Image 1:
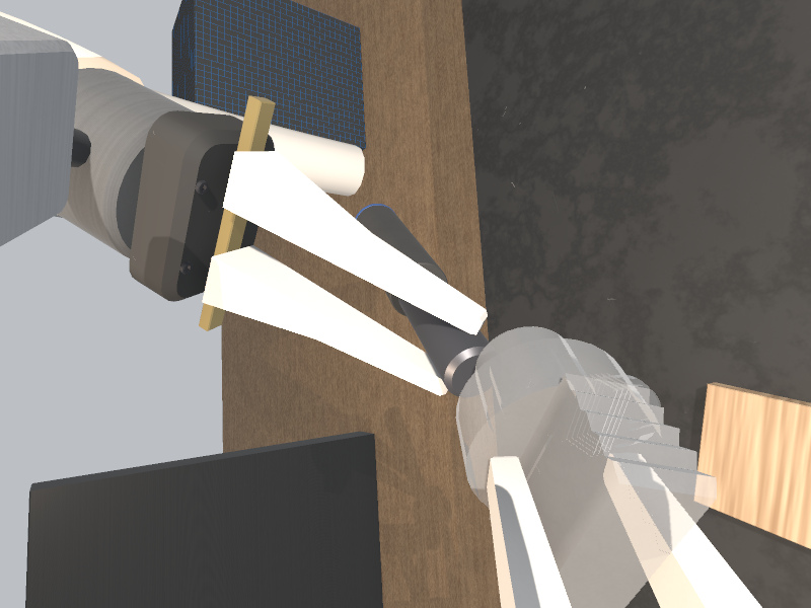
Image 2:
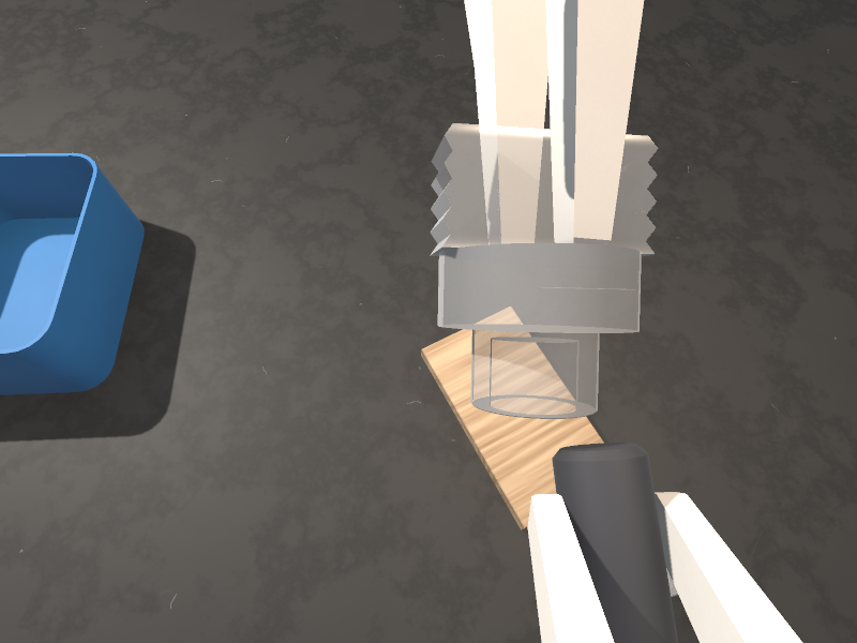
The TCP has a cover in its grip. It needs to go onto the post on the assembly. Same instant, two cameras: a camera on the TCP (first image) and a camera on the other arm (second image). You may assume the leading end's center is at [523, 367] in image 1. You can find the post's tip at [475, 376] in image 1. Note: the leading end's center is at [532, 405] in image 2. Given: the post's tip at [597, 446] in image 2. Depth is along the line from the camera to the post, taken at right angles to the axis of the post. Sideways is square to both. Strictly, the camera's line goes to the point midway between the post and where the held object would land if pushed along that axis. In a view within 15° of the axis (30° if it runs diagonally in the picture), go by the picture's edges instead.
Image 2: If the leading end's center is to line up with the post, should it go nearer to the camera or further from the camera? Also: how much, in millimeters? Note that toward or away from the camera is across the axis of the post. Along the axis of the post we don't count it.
Nearer, 3.6 mm

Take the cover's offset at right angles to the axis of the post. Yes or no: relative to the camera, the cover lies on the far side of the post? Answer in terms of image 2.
Yes

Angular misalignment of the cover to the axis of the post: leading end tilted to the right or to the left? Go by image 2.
Left

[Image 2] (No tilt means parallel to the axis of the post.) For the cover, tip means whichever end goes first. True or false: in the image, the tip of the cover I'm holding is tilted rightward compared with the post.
False

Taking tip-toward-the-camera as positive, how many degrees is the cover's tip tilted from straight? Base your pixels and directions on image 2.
-9.8 degrees

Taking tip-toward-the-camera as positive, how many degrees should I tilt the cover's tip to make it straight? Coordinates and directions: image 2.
9.8 degrees
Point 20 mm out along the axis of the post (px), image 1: [501, 415]
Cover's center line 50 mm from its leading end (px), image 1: [581, 503]
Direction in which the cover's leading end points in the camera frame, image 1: [-0.04, -0.49, 0.87]
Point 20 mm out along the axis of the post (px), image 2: [585, 360]
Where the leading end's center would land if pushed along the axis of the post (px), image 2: [537, 448]
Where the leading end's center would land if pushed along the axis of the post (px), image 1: [508, 348]

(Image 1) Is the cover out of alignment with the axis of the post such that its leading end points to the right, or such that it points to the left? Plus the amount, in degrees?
Right, 11.4°

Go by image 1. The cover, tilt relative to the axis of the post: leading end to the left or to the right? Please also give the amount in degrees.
Right, 11.4°
